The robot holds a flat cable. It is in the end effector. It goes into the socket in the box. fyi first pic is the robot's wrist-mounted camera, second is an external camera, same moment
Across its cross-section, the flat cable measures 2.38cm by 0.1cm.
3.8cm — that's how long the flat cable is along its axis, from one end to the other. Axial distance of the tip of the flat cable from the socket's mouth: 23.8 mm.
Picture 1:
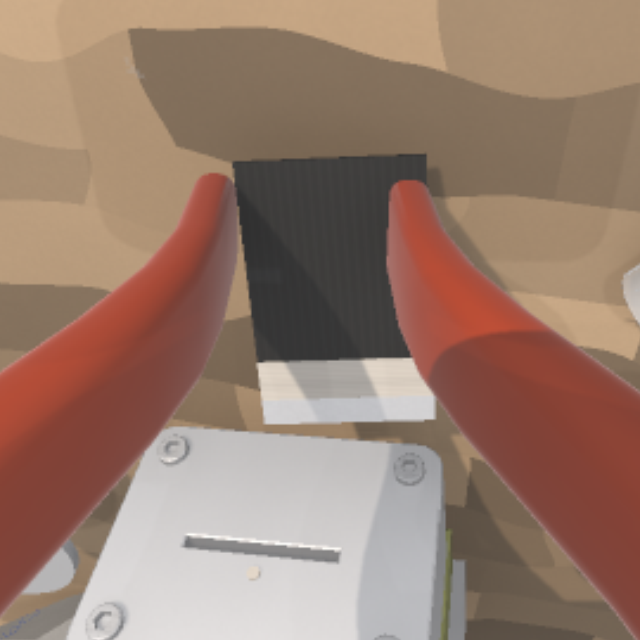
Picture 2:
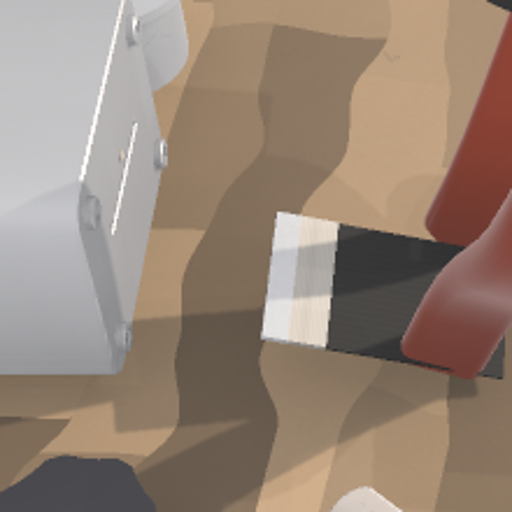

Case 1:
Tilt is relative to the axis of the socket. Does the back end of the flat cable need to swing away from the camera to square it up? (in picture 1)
No

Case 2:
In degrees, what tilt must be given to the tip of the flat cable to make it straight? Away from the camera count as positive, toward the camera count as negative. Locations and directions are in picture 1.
+17°

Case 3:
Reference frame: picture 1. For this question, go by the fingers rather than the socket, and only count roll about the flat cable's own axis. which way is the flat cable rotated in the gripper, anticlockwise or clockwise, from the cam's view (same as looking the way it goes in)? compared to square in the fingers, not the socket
clockwise

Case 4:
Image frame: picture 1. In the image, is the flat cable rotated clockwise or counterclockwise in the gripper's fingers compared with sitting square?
clockwise

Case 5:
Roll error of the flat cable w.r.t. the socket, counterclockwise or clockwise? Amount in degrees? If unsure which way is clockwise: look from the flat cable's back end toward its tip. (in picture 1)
counterclockwise, 7°

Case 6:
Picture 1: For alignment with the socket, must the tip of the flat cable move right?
no

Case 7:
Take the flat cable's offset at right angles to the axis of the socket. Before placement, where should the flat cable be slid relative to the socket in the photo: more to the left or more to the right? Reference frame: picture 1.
It should be slid more to the left.

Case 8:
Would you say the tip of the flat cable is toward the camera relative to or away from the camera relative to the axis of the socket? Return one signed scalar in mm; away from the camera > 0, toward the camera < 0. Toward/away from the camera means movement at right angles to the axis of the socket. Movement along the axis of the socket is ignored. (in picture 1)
0.6

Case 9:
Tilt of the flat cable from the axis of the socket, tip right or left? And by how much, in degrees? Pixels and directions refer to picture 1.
left, 6°

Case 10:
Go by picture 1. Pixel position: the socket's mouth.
x=260, y=547

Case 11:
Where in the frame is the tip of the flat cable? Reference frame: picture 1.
x=349, y=420

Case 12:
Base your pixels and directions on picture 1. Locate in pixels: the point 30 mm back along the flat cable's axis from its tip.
x=334, y=221

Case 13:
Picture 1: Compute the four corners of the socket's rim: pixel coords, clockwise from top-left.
x=186, y=534, x=339, y=550, x=337, y=561, x=182, y=545

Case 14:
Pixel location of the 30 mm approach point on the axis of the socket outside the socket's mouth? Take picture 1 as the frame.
x=221, y=432

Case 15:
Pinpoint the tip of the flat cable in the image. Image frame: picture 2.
x=269, y=274

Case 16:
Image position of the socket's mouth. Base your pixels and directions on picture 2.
x=124, y=173

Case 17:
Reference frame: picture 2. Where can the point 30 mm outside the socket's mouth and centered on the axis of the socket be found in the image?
x=312, y=171

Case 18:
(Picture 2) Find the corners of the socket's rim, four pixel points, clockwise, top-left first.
x=134, y=116, x=136, y=123, x=113, y=233, x=111, y=225

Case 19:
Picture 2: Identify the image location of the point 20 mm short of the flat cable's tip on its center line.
x=393, y=296

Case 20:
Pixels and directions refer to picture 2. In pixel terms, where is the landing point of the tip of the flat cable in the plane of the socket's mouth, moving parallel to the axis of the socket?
x=117, y=275

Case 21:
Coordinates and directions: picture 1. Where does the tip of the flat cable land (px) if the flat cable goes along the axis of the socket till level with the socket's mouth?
x=364, y=510

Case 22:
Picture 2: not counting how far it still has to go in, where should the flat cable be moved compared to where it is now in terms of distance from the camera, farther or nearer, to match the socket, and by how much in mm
farther, 4.8 mm

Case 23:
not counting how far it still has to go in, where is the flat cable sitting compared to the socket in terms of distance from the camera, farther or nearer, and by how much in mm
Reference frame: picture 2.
nearer, 4.8 mm
